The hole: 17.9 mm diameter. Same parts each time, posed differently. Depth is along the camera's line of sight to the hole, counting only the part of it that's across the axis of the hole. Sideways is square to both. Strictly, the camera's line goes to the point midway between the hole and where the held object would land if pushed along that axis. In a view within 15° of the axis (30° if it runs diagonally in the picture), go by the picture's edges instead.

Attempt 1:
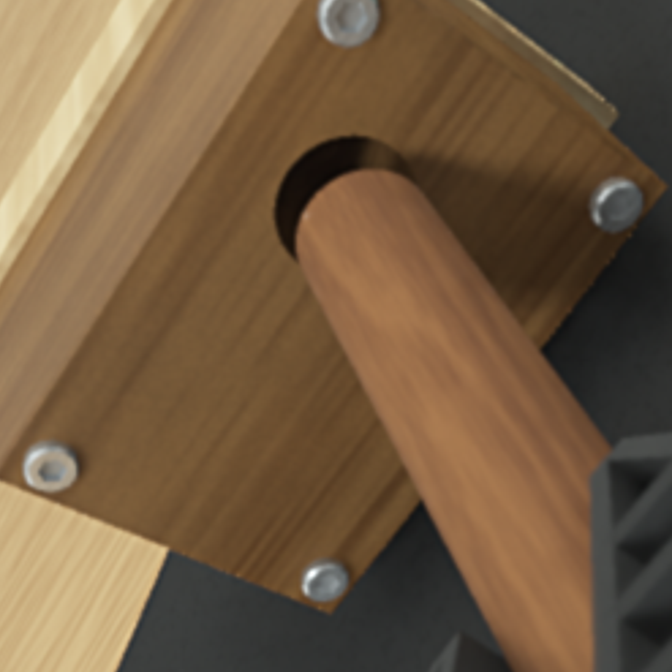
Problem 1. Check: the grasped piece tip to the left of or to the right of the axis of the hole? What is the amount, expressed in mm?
0.0 mm
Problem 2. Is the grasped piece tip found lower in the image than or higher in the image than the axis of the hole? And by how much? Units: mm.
0.0 mm
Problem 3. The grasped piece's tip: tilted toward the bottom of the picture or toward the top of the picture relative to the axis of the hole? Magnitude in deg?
0°
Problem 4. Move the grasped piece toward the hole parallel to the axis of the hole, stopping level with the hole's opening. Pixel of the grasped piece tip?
(347, 208)
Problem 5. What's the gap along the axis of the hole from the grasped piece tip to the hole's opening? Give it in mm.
6.6 mm

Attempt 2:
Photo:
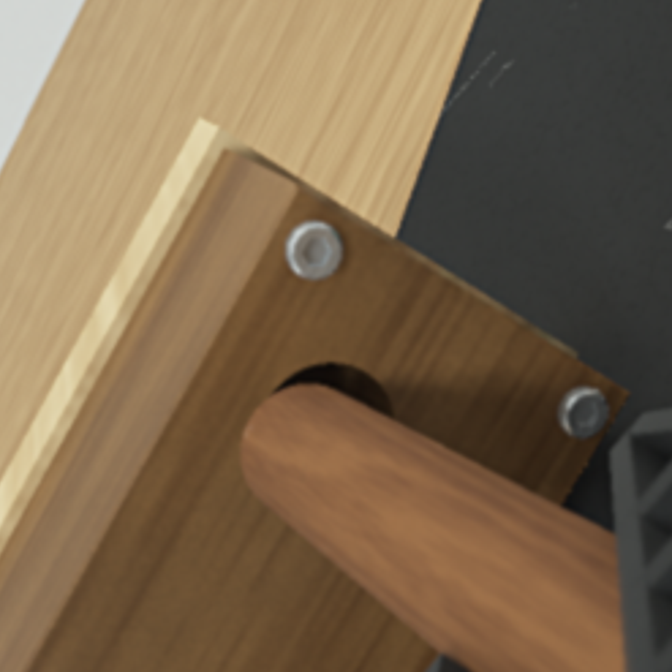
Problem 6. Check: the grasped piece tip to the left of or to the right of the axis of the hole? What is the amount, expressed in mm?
4.0 mm left
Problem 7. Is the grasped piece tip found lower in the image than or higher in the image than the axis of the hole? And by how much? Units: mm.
1.0 mm lower
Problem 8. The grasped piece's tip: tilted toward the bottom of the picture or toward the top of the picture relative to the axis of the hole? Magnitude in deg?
5° down
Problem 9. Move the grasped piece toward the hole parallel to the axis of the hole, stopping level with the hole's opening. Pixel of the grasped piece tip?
(296, 443)
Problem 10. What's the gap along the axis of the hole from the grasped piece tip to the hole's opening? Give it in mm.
2.0 mm

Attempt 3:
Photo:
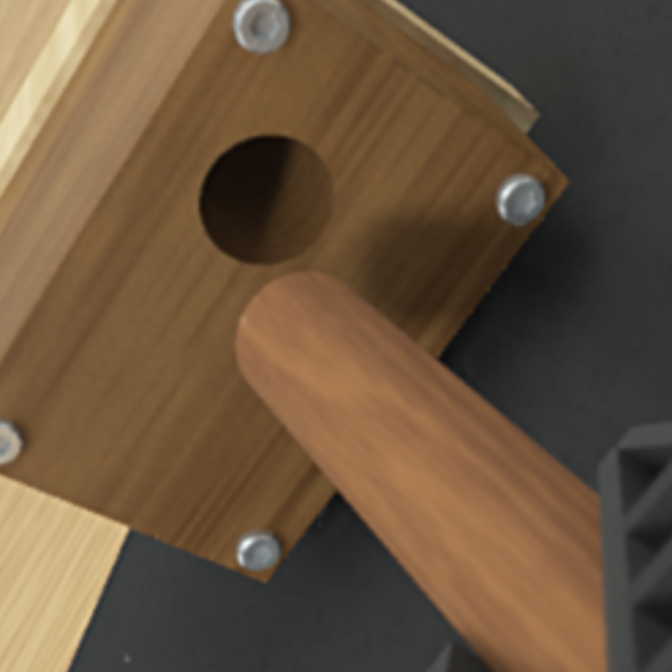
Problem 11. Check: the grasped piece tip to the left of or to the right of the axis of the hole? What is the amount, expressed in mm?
4.1 mm left
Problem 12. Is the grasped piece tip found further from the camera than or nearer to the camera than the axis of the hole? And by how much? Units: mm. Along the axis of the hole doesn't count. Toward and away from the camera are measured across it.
5.0 mm further
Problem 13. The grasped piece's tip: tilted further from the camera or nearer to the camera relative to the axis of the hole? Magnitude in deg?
6° further
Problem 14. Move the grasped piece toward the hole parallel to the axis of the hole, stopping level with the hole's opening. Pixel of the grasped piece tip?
(255, 247)
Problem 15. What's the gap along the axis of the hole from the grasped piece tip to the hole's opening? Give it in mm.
24.2 mm

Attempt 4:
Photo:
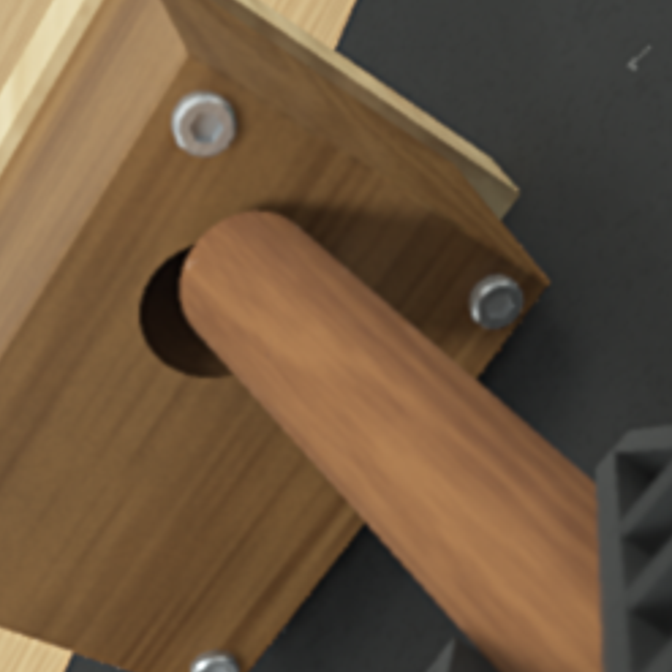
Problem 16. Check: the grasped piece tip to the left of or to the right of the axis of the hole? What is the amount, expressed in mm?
4.6 mm right
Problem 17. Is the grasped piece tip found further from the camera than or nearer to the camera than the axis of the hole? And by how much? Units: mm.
4.5 mm nearer
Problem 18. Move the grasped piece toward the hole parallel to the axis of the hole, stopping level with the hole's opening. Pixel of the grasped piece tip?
(238, 264)
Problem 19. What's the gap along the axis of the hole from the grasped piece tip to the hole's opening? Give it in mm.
2.8 mm

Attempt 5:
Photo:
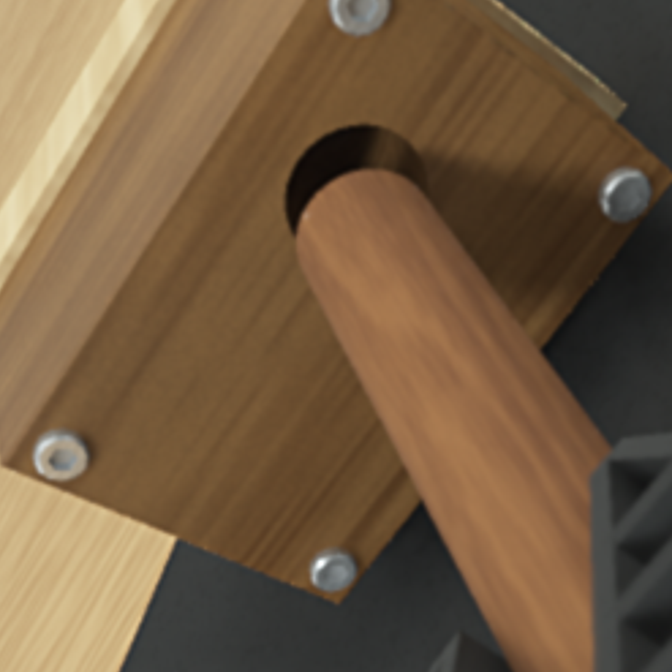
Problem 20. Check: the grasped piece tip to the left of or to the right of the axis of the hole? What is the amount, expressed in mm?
1.5 mm left
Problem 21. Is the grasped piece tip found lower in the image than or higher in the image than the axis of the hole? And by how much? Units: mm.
0.8 mm lower
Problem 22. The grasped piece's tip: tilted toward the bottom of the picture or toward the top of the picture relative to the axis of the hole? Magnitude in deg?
0°
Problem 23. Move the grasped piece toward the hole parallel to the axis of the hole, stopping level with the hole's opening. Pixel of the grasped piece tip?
(345, 205)
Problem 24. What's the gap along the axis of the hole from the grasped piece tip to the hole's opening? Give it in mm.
7.5 mm

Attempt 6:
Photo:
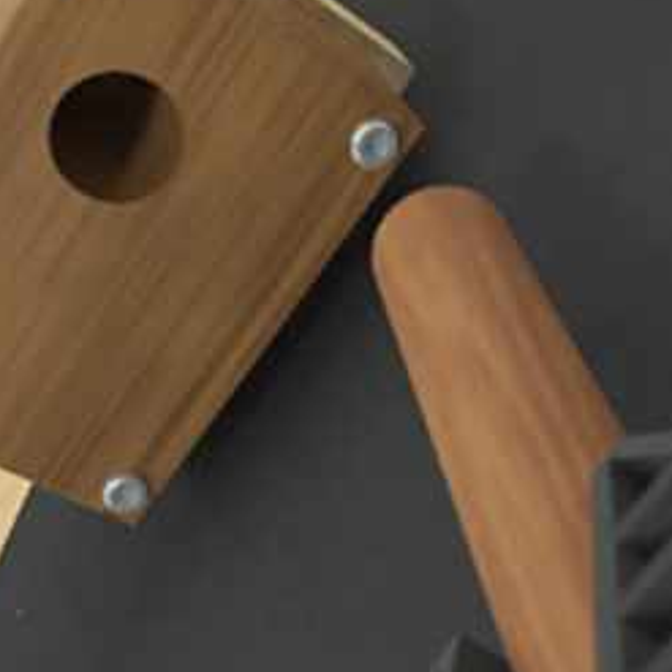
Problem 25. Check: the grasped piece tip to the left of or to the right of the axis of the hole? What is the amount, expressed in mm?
28.8 mm right
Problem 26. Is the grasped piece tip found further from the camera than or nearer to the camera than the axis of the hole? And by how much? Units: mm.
15.1 mm further
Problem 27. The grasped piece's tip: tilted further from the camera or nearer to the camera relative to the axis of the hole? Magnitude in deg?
5° further
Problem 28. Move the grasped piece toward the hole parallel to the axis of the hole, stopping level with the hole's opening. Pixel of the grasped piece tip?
(356, 131)
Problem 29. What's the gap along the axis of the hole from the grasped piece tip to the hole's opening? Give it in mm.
37.3 mm

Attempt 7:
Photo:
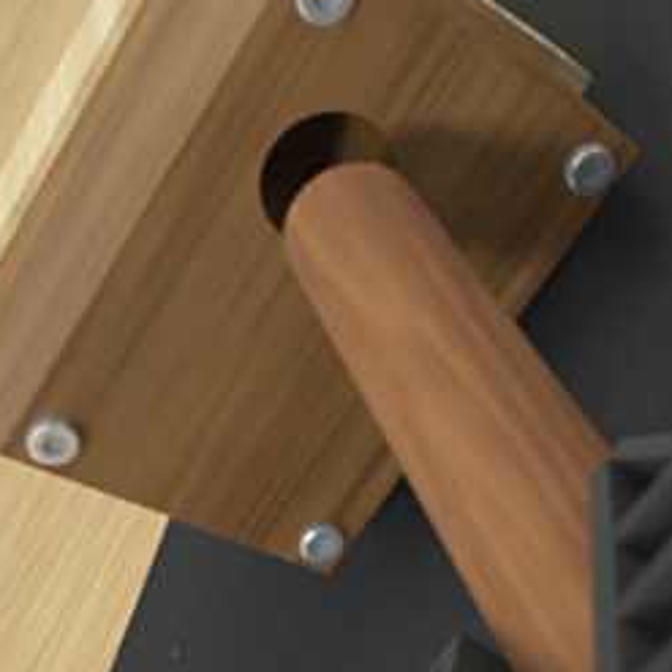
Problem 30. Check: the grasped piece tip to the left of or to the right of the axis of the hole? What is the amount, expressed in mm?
1.7 mm left
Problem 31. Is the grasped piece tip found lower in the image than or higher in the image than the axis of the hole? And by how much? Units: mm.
1.4 mm higher
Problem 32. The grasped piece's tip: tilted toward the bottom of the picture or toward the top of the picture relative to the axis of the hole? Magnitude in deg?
0°
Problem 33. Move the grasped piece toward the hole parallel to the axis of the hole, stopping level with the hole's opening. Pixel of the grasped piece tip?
(315, 172)
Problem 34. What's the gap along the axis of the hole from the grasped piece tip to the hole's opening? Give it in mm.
14.7 mm

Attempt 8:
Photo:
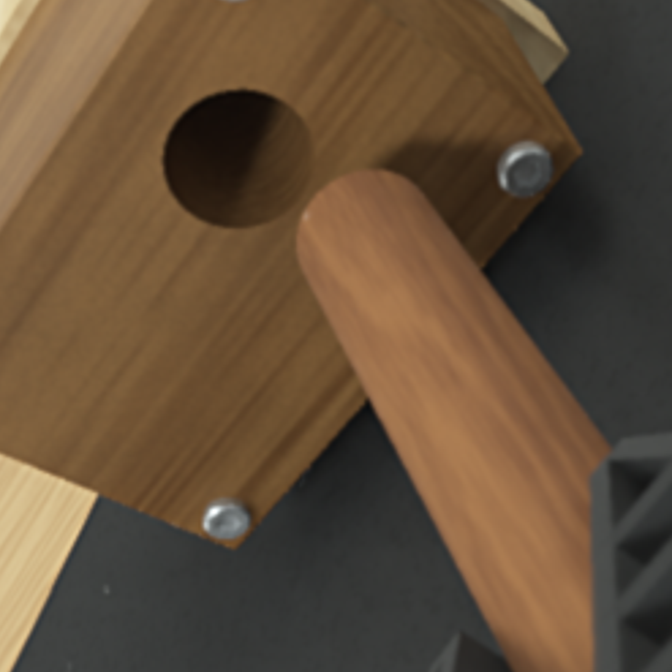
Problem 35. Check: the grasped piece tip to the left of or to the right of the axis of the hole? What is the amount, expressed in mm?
11.1 mm right
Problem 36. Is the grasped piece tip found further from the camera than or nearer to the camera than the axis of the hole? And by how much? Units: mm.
7.5 mm further
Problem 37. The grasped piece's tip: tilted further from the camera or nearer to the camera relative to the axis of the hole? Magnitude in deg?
5° further
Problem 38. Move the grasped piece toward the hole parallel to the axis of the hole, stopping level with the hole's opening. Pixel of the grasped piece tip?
(346, 187)
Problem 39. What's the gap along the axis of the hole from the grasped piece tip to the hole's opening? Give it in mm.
9.9 mm
